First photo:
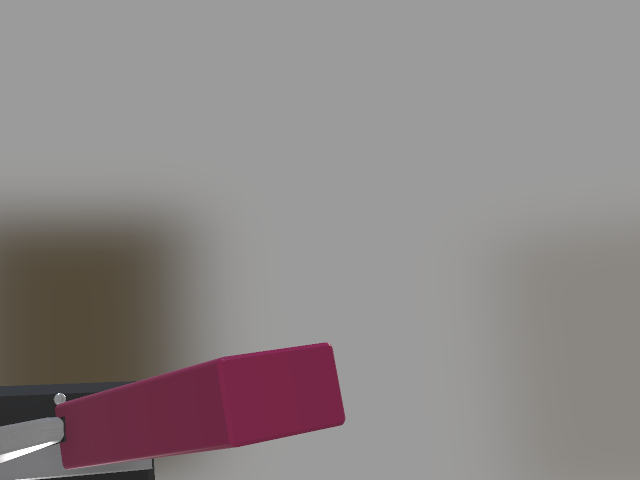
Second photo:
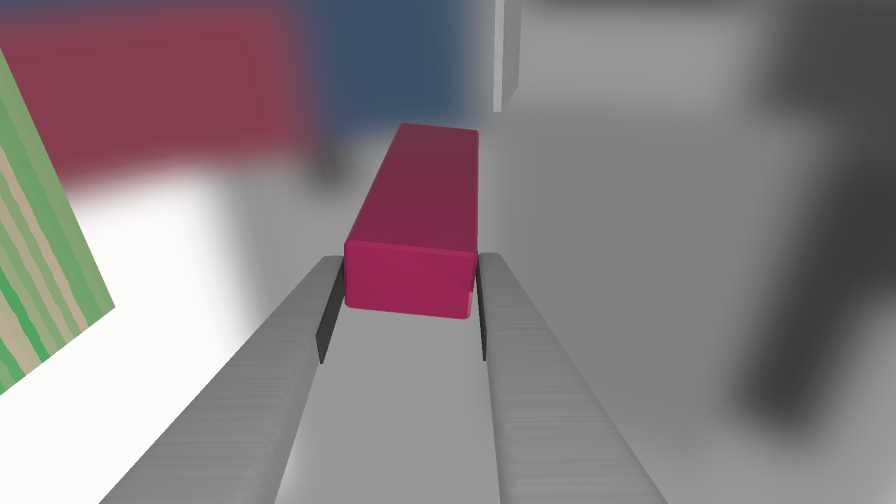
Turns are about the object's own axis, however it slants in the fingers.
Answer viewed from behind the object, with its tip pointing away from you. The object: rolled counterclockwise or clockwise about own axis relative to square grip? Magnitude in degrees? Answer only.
6.2° clockwise

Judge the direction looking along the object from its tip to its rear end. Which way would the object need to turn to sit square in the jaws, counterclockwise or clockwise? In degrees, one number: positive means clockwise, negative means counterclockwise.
6.2

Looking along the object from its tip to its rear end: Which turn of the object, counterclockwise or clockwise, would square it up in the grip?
clockwise
